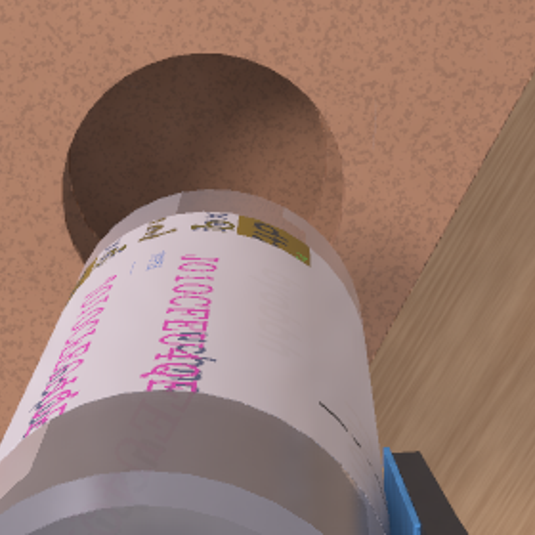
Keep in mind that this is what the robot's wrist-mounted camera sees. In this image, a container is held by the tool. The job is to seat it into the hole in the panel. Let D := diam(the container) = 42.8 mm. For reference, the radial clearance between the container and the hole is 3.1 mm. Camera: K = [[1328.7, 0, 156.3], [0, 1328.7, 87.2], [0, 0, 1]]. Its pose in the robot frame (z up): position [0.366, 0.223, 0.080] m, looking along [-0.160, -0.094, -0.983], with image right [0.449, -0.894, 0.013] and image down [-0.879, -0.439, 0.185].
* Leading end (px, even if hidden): (216, 324)
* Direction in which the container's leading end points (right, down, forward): [0.10, -0.20, 0.97]
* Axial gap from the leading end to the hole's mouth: 3.54 cm
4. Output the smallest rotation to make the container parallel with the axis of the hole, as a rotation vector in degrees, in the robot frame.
[5, 4, 0]
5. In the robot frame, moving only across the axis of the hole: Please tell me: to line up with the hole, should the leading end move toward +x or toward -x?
+x
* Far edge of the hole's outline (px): (225, 325)
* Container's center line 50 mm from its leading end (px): (190, 491)
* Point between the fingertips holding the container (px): (173, 528)
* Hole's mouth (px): (203, 193)
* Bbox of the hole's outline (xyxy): [62, 53, 344, 327]
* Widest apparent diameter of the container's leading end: 261 px
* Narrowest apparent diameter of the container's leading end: 244 px
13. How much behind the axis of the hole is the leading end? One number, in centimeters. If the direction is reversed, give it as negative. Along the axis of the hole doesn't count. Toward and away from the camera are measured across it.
+1.05
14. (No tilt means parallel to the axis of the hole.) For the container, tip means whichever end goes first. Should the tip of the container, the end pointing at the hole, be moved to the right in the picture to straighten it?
No
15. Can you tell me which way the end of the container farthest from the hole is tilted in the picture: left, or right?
Left
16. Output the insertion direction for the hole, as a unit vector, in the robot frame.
[0.00, 0.00, -1.00]
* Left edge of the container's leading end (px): (89, 340)
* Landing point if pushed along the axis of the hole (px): (204, 251)
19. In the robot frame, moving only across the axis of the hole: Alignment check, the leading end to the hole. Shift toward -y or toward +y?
+y
